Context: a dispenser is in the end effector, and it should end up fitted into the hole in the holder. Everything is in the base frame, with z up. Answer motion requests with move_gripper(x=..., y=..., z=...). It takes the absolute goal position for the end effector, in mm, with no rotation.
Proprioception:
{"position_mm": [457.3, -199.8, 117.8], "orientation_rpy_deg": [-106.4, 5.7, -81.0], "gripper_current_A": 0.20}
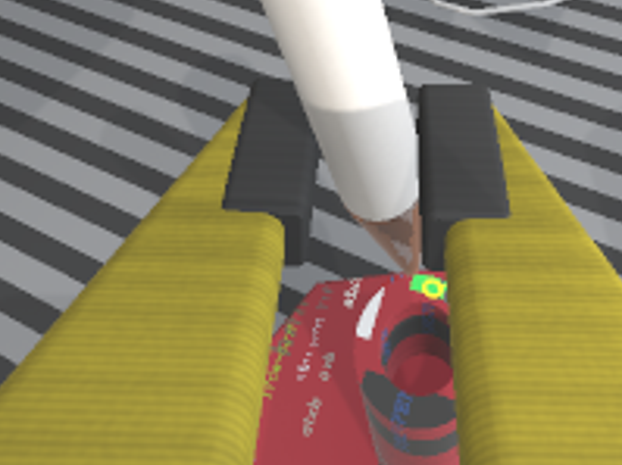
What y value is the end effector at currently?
-199.8
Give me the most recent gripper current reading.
0.20 A
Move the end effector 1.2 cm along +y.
move_gripper(x=457.3, y=-187.8, z=117.8)
